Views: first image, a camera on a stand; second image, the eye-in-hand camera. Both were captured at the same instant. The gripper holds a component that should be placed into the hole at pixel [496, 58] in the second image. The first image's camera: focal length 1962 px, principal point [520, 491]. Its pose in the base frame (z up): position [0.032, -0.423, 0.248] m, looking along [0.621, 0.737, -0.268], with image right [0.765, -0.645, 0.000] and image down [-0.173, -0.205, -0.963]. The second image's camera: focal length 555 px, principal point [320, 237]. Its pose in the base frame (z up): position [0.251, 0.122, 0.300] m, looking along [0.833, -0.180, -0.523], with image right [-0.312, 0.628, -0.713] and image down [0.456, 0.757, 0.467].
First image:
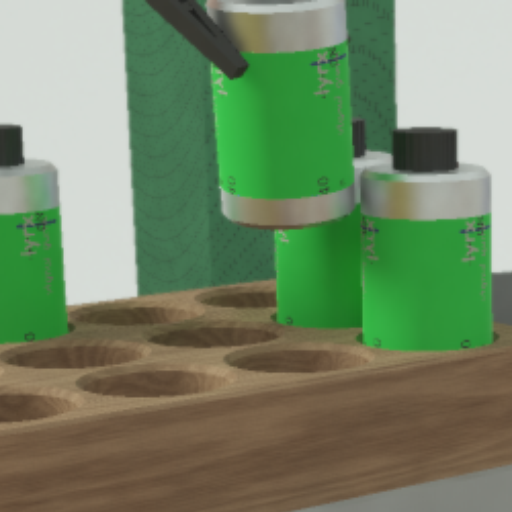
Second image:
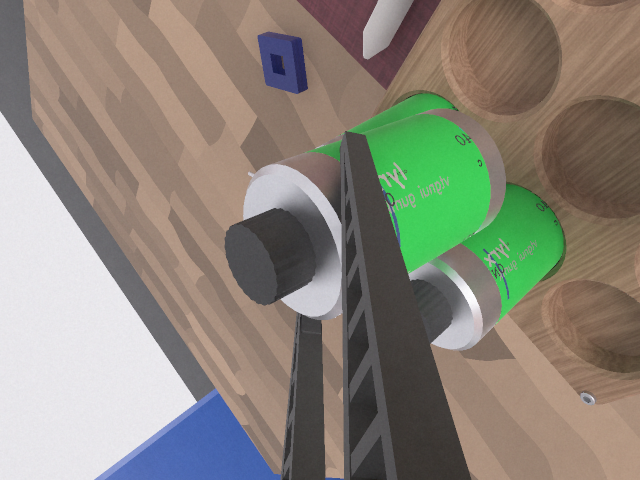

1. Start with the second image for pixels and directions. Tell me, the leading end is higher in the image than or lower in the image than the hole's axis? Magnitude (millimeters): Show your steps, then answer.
Leading end at [450, 172], hole at [496, 58]
Gap along the axis ≈ 41.3 mm
Pushed straight in, it lands at [517, 125]
Its miss has a component of 68.4 px down in the image
Scale that way ≈ 2.81 px/mm
Offset = 68.4 / 2.81 = 24.3 mm
=> 24.3 mm lower

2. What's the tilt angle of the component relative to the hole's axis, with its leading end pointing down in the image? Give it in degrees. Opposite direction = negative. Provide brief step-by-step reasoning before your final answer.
Leading end at [450, 172]
50 mm back along its center line: [340, 223]
If it were straight, that would be at [343, 245]
The difference has a component of 21.4 px up in the image
At about 3.65 px/mm, that's 21.4 / 3.65 = 5.9 mm
Its back end leans asin(5.9 / 50) = 7° that way, so its leading end points down in the image
=> +7

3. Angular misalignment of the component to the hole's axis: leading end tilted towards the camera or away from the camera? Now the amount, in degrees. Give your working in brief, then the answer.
If it were straight, the component would be seen about 44° from end-on
It's seen about 40° from end-on
Its back end leans 44 - 40 = 4° towards the camera, so its leading end points away from the camera
=> 4 degrees away
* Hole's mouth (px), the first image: [299, 357]
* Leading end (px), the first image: [289, 213]
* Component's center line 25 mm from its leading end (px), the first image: [284, 135]
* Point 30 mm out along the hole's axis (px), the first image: [296, 261]
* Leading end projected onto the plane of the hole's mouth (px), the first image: [293, 341]

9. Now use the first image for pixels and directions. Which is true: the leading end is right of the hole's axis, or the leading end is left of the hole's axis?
Left

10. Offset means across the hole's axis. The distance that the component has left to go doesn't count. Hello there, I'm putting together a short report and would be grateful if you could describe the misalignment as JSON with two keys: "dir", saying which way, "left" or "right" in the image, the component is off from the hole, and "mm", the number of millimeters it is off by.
{"dir": "left", "mm": 1.5}

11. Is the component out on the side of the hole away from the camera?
Yes

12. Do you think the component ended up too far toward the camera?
No

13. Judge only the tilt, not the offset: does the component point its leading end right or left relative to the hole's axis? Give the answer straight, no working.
Right
